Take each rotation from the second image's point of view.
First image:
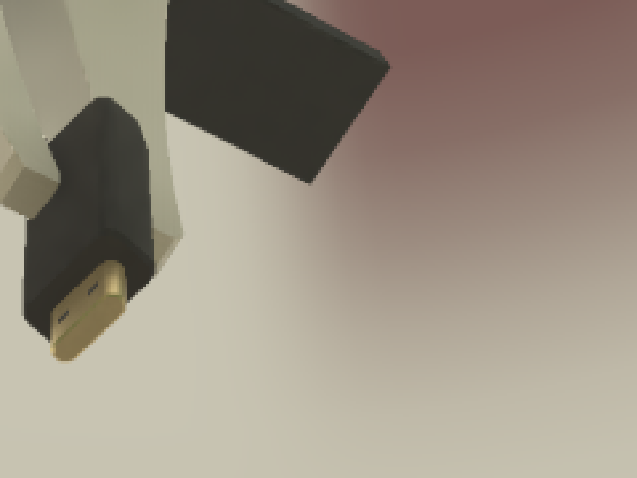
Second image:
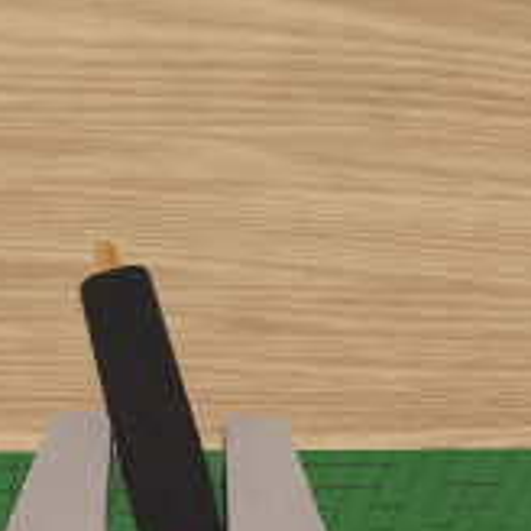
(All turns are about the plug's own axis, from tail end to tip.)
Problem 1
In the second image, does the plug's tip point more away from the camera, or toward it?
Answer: Away

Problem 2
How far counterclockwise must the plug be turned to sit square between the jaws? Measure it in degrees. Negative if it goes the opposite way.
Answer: -11
